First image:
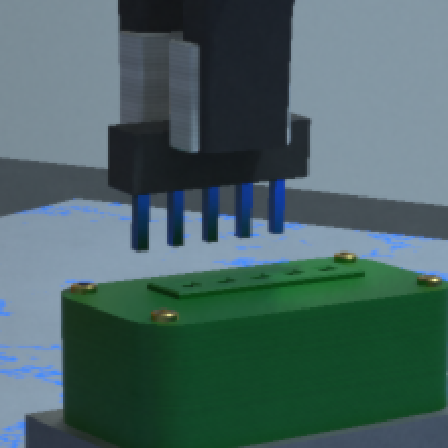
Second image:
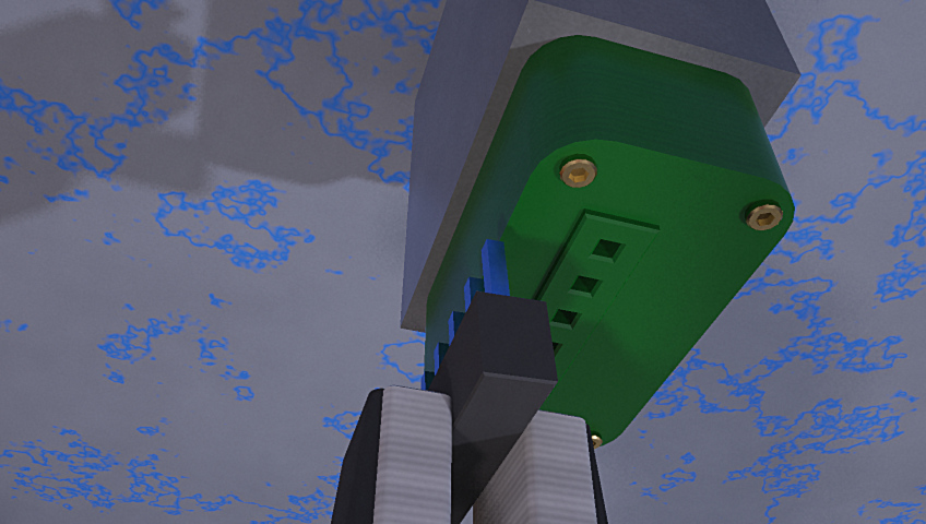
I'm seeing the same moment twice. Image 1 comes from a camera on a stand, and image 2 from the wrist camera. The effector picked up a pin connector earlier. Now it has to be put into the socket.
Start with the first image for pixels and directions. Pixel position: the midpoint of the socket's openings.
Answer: (258, 276)
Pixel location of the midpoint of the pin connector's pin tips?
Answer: (209, 241)
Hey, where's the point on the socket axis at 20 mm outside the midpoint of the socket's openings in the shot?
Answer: (258, 173)
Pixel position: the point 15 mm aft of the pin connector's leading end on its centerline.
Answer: (210, 167)
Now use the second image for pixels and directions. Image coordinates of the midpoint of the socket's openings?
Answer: (564, 319)
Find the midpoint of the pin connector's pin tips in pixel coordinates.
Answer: (458, 317)
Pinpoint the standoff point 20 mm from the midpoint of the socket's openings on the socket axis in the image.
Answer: (576, 430)
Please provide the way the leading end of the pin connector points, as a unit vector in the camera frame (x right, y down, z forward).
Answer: [-0.05, -0.75, 0.66]
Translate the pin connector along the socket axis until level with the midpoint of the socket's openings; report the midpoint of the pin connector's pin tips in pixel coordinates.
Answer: (458, 296)
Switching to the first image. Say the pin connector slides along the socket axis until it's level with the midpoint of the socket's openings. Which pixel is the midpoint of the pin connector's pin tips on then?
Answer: (209, 260)
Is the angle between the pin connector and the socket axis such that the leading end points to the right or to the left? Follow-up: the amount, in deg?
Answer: left, 1°
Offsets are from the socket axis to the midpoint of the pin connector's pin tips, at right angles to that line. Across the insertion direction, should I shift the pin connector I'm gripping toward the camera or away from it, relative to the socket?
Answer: I should shift it toward the camera.
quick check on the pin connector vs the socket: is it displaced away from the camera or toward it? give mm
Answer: away from the camera, 15 mm
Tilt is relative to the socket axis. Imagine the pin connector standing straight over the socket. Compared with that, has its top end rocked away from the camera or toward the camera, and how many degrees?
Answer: Toward the camera, 3 degrees.
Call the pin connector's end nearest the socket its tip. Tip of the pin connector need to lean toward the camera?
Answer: Yes
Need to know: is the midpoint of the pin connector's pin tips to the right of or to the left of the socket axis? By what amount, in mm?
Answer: left, 10 mm
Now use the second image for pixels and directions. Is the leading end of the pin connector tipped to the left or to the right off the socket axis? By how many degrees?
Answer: left, 3°
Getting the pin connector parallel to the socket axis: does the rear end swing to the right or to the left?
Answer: left
